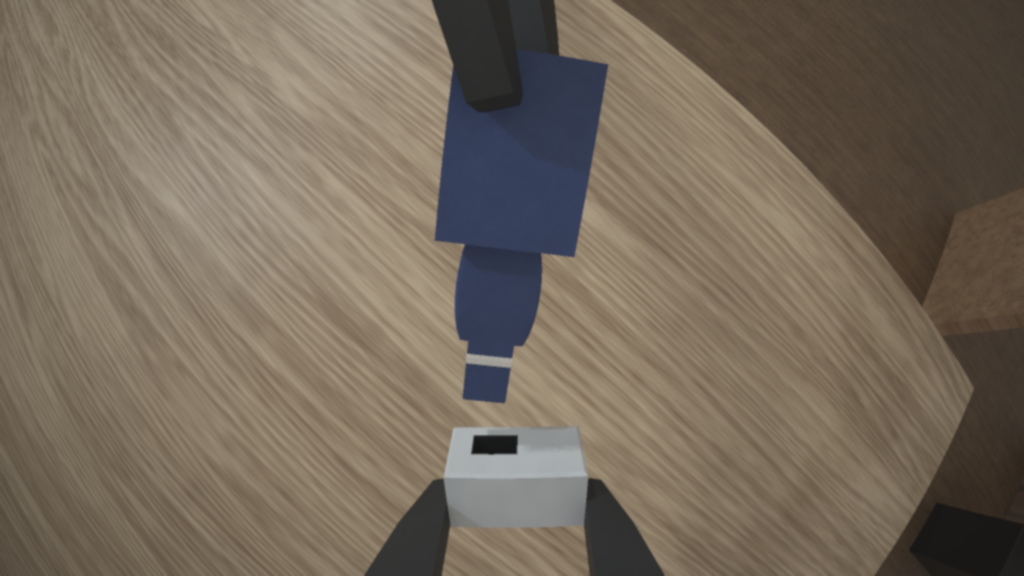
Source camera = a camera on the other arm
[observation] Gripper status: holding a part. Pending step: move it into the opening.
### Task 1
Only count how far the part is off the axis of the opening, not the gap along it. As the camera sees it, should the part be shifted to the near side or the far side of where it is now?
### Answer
the near side
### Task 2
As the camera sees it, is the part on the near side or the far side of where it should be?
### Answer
the far side
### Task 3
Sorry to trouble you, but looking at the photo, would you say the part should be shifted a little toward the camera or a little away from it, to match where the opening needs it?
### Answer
toward
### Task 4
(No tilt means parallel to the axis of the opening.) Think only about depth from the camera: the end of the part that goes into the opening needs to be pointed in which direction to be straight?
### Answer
Toward the camera
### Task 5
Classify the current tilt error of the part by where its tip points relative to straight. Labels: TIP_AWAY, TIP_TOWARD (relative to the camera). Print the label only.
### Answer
TIP_AWAY
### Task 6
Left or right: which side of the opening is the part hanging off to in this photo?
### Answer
left
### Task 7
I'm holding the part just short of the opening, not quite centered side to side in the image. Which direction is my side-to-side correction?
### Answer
Rightward.
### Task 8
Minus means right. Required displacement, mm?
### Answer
-2 mm
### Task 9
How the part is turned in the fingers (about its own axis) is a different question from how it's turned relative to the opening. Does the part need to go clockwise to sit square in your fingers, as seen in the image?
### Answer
Yes
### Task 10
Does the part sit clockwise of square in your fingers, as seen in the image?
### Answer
No
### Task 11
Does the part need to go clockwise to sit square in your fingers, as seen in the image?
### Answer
Yes
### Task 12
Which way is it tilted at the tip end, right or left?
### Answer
left
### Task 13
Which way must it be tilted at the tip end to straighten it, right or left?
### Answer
right
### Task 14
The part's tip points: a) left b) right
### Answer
a
